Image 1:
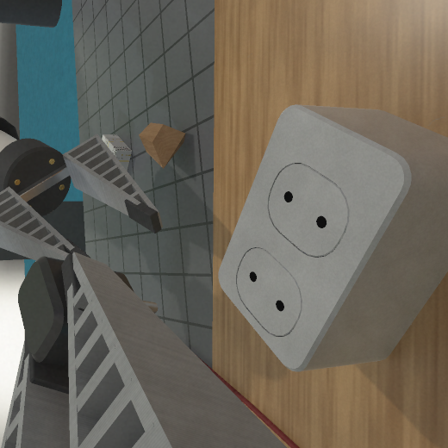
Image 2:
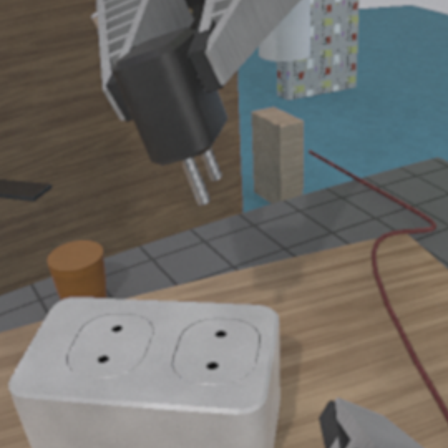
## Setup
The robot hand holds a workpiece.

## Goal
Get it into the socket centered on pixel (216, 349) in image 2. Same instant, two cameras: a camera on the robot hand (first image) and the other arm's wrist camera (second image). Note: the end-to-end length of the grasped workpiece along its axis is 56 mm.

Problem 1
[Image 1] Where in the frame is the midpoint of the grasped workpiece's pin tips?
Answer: [165, 326]
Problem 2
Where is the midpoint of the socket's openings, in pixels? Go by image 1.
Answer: [266, 290]
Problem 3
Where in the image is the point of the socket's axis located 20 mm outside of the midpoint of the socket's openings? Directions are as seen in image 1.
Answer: [227, 293]
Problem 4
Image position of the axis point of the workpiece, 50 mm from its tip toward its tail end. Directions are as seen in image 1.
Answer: [49, 307]
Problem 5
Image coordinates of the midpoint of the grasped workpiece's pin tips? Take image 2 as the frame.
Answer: [210, 190]
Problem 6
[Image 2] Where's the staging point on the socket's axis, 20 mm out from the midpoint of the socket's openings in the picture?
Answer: [213, 307]
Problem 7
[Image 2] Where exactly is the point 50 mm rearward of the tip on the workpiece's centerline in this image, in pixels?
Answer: [159, 59]
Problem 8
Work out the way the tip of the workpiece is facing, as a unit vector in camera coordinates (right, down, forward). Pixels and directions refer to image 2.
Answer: [0.29, 0.76, 0.58]
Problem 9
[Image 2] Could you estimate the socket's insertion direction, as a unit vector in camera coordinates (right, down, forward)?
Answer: [0.01, 0.77, 0.64]
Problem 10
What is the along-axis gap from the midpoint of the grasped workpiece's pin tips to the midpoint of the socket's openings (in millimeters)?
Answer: 58.7 mm
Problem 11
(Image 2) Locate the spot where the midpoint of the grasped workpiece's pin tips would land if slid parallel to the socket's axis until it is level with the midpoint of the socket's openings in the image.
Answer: [220, 323]
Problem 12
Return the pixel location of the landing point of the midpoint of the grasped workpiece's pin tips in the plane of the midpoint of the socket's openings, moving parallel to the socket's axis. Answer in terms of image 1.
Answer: [291, 315]
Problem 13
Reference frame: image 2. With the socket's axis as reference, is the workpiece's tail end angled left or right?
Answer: Left
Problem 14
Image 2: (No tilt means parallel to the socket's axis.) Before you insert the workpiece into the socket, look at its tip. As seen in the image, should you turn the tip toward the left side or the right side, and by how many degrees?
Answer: The left side, 16 degrees
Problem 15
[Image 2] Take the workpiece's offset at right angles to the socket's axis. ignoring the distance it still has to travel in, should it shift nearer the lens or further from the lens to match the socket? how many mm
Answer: nearer the lens, 16.1 mm
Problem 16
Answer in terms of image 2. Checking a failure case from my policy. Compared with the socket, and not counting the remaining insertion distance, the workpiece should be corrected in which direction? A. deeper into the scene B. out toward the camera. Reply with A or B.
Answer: B
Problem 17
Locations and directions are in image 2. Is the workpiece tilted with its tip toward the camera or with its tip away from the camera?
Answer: It's tilted 4° with its tip toward the camera.
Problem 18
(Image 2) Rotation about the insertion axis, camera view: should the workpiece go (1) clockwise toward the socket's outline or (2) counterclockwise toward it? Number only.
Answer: 2
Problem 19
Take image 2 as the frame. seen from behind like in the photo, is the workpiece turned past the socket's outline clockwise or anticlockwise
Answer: clockwise
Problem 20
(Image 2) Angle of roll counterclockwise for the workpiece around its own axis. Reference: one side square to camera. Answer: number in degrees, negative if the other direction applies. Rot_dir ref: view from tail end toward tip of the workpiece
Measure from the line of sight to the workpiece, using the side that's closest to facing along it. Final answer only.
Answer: -22
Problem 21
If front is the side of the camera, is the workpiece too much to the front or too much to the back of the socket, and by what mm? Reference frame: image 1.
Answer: Too much to the front, 12.1 mm.
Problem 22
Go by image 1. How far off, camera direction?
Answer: 12.1 mm too close to the camera.
